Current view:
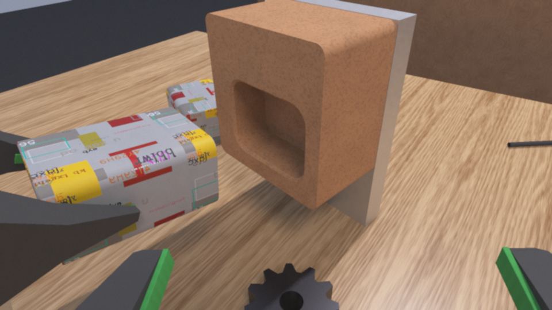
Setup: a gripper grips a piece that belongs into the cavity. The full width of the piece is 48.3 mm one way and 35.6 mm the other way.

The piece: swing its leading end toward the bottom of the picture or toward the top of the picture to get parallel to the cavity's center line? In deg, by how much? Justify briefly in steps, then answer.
Leading end at [192, 152]
50 mm back along its center line: [84, 186]
If it were straight, that would be at [90, 198]
The difference has a component of 13.2 px toward the top of the picture
At about 2.4 px/mm, that's 13.2 / 2.4 = 5.5 mm
Its back end leans asin(5.5 / 50) = 6° that way, so its leading end points toward the bottom of the picture
Answer: 6° up
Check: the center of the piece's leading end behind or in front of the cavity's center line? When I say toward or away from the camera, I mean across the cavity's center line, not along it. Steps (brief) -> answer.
Leading end at [192, 152], cavity at [264, 130]
Gap along the axis ≈ 36.4 mm
Pushed straight in, it lands at [249, 127]
Its miss has a component of 12.3 px away from the viewer
Scale that way ≈ 1.0 px/mm
Offset = 12.3 / 1.0 = 12.3 mm
Answer: Behind
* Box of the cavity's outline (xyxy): [229, 78, 303, 185]
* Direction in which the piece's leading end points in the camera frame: [0.77, -0.29, 0.56]
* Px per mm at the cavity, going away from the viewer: 1.1
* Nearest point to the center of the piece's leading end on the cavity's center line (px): [206, 157]
